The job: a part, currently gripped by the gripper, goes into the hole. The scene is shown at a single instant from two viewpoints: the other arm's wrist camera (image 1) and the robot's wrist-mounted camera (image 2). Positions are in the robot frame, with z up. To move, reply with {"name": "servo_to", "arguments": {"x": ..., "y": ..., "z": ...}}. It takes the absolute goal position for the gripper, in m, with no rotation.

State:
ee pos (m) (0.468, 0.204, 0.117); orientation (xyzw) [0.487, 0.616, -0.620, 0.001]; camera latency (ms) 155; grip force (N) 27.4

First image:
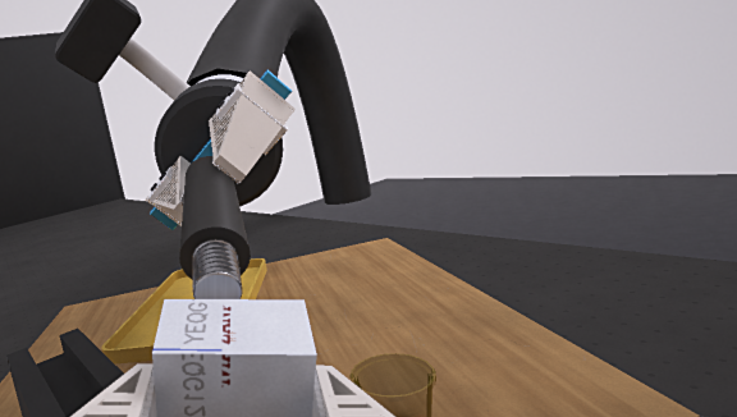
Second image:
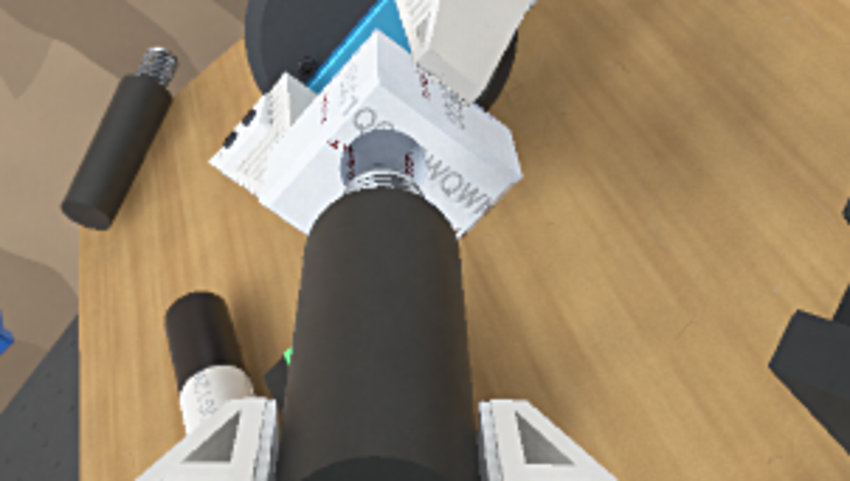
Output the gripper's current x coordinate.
0.468 m
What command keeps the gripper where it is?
{"name": "servo_to", "arguments": {"x": 0.468, "y": 0.204, "z": 0.117}}
